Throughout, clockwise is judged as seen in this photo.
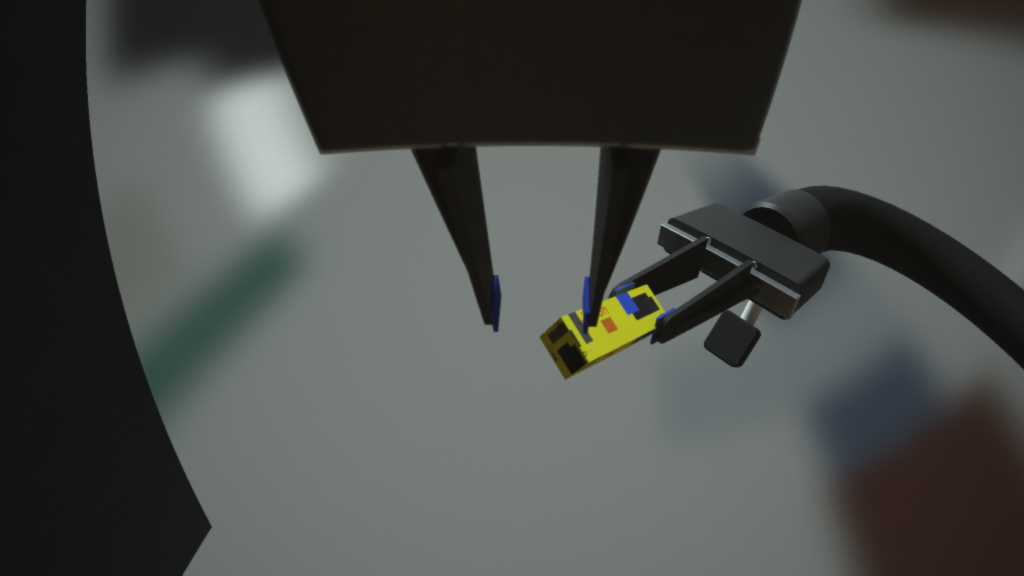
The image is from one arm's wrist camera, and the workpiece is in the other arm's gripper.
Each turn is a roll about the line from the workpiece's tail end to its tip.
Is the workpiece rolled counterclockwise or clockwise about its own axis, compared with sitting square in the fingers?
Clockwise

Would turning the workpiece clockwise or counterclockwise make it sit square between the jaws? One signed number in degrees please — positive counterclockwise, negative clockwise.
29
